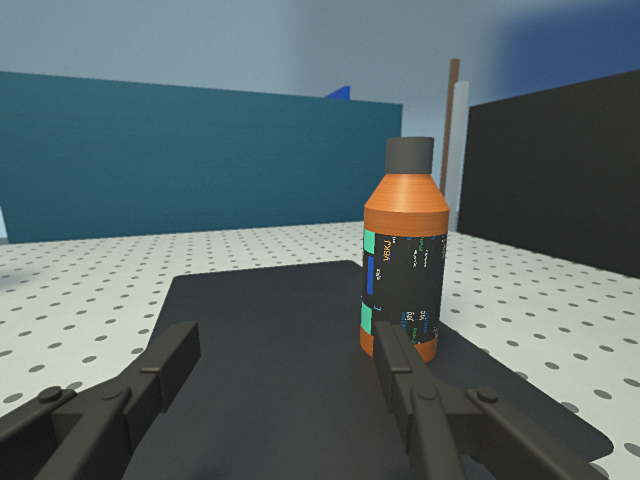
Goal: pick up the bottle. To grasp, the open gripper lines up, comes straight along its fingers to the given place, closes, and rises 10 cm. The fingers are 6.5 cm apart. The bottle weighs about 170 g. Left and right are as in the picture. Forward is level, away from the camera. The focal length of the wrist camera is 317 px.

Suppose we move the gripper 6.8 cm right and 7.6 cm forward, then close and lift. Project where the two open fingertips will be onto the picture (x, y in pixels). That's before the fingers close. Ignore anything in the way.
(357, 273) and (464, 273)

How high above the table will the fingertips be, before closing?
5.8 cm

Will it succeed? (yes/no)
no

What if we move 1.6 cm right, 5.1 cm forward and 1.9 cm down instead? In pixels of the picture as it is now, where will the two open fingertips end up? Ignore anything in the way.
(267, 320) and (386, 320)

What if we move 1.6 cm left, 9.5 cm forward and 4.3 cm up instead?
(224, 199) and (326, 199)

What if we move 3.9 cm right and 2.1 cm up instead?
(301, 286) and (482, 286)

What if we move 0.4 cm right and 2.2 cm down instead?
(214, 389) and (380, 389)

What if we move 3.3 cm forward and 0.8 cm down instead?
(226, 317) and (361, 318)

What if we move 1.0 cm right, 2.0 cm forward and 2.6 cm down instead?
(242, 368) and (385, 368)

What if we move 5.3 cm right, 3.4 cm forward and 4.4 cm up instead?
(337, 211) and (482, 211)

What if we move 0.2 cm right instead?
(204, 339) and (377, 339)
